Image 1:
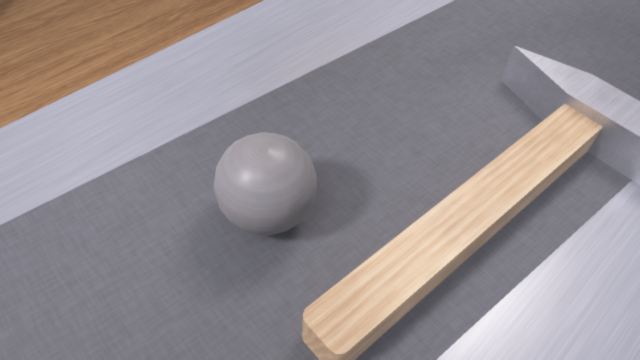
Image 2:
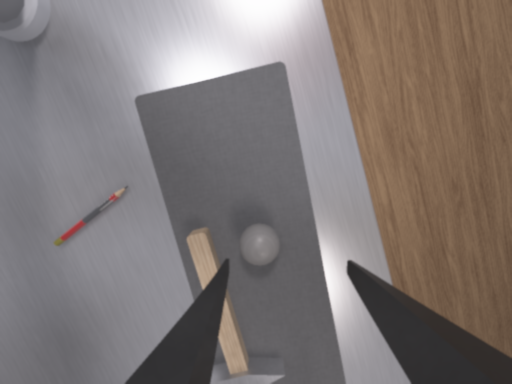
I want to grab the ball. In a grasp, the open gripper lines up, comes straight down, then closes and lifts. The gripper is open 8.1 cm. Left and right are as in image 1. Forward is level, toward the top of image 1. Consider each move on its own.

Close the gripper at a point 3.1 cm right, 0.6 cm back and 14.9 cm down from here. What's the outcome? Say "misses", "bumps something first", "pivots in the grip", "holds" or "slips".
slips

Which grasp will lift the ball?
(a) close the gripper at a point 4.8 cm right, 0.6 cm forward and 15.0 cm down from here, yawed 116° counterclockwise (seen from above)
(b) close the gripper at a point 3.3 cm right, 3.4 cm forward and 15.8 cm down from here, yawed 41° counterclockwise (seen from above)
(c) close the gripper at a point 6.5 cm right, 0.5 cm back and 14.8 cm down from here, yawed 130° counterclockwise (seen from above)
(a)

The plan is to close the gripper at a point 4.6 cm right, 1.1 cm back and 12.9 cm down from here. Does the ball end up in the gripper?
No

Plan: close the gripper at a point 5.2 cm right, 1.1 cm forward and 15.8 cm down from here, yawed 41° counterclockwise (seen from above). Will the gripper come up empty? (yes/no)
no

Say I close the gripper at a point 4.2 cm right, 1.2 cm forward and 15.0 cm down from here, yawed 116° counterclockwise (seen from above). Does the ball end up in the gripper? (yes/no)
yes

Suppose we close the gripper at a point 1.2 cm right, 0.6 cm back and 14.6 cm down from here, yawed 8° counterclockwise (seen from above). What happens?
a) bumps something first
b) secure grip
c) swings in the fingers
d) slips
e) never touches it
e

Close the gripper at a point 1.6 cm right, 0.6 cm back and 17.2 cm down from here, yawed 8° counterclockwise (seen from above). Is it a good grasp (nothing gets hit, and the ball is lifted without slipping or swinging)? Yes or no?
No
